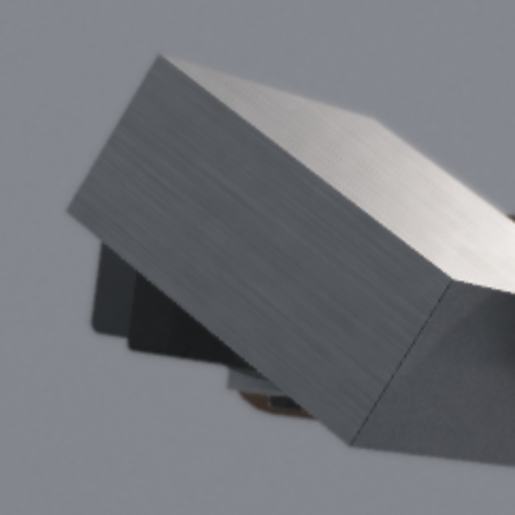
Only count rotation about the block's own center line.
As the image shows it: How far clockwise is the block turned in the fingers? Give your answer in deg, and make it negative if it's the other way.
29

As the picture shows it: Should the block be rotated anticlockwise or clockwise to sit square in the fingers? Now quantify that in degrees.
Anticlockwise, 29°

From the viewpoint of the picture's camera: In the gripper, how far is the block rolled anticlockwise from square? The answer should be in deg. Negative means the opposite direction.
-29

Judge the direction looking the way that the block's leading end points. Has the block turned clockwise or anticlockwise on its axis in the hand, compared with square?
Anticlockwise
